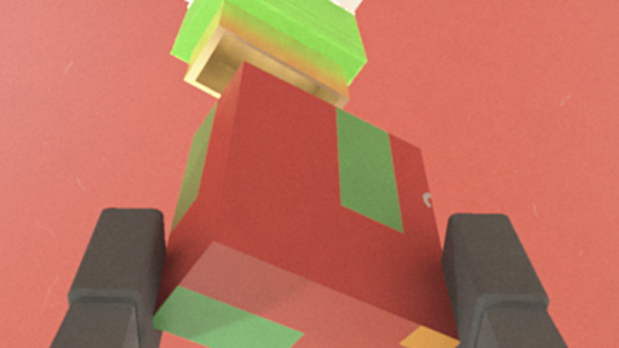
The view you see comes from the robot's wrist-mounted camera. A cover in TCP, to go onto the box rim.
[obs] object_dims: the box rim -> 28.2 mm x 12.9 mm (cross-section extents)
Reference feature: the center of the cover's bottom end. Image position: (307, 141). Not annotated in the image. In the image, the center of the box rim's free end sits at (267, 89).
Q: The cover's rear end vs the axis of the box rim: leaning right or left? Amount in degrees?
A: Left, 2°

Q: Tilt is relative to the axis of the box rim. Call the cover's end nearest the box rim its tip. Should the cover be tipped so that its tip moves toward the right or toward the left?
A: Its tip should move toward the left.

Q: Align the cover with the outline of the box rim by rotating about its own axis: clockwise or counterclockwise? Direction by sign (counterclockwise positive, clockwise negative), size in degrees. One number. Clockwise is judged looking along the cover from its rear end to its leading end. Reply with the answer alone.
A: -1

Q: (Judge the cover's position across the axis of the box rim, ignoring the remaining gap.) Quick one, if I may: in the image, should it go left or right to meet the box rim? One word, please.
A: left

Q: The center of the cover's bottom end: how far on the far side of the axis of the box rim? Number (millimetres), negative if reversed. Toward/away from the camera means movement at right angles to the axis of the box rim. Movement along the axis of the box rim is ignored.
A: 1.2

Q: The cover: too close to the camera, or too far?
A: Too far

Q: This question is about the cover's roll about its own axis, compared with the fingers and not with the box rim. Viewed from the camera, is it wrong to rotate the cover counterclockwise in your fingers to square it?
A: No

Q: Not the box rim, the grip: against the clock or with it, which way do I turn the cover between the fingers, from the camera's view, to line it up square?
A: against

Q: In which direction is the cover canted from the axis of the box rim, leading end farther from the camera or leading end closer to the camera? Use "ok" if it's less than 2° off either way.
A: Closer

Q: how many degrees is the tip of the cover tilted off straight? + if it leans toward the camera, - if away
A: +8°

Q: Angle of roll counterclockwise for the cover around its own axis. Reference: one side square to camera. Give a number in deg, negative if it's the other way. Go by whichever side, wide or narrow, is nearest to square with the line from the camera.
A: -31

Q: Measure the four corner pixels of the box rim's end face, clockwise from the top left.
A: (218, 24), (349, 98), (312, 147), (184, 80)

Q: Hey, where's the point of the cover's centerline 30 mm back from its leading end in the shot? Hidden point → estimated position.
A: (304, 301)

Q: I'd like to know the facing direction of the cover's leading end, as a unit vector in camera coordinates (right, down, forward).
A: [0.03, -0.55, 0.84]

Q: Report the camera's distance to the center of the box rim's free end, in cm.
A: 11.6 cm

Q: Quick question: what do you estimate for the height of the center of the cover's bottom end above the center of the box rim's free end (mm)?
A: 15.8 mm

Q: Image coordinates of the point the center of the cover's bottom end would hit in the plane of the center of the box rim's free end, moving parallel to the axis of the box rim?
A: (304, 94)

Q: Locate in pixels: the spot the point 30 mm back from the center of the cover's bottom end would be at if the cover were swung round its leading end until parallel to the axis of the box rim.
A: (315, 277)
